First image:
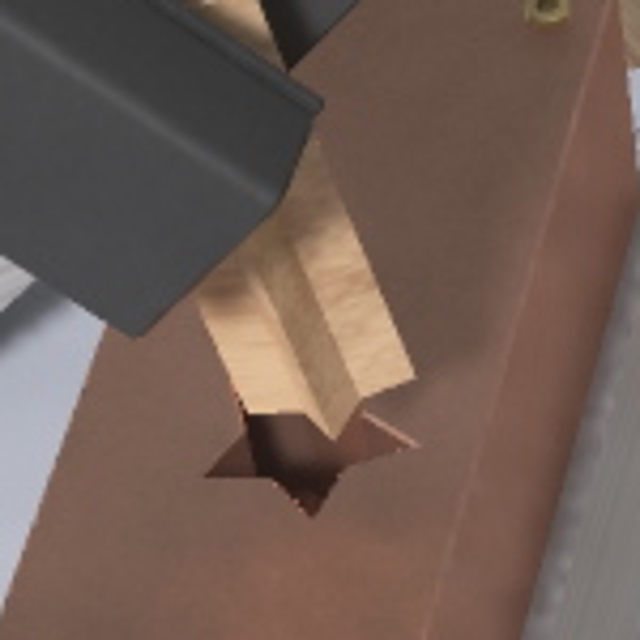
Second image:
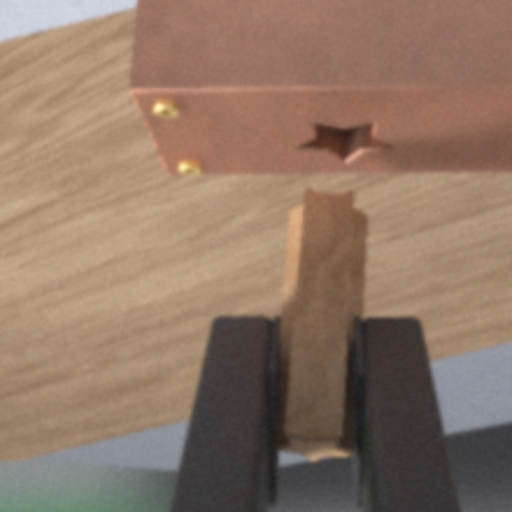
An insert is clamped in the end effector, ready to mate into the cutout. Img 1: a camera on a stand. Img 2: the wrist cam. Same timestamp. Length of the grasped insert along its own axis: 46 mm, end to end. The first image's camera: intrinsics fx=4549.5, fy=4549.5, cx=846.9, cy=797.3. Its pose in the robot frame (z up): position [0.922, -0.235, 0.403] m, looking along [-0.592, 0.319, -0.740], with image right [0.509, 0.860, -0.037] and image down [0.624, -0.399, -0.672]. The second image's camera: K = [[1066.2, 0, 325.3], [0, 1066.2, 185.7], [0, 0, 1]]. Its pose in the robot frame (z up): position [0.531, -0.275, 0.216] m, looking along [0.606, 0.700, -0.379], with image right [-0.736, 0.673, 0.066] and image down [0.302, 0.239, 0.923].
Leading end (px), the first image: [333, 380]
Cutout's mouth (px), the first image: [304, 434]
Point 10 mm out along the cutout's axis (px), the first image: [287, 354]
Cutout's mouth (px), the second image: [344, 141]
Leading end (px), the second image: [329, 203]
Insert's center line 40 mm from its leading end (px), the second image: [315, 412]
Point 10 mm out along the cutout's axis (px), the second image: [344, 191]
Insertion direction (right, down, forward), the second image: [0.01, -0.93, 0.38]
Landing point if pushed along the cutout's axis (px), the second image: [329, 152]
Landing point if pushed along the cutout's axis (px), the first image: [349, 463]

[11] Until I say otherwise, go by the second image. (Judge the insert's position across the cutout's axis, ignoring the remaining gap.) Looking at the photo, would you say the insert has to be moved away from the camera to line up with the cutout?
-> No

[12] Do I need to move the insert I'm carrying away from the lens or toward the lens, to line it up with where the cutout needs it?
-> I need to move it toward the lens.

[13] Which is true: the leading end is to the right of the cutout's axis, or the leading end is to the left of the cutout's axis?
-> Left

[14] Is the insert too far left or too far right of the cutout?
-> left

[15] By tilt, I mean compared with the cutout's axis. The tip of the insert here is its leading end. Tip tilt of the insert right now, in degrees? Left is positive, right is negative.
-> -3°

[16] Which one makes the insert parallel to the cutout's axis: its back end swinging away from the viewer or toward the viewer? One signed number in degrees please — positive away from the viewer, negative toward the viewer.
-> 8

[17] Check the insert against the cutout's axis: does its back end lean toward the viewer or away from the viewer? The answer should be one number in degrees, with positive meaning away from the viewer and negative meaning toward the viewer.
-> -8

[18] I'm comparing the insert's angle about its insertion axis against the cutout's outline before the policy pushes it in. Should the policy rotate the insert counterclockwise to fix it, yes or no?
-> Yes.

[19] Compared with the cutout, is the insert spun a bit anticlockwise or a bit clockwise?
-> clockwise
